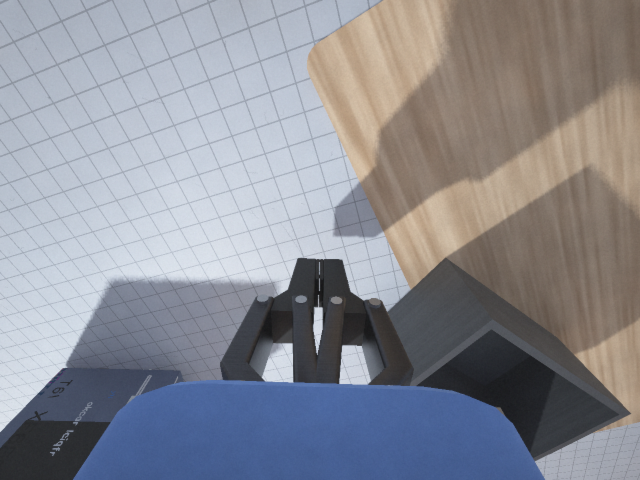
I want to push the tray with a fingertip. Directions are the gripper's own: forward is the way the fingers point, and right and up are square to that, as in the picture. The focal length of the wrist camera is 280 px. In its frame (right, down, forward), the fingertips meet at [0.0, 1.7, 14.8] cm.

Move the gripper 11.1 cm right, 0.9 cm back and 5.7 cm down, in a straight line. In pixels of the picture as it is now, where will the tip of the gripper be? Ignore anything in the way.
[504, 368]

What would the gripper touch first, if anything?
The tray
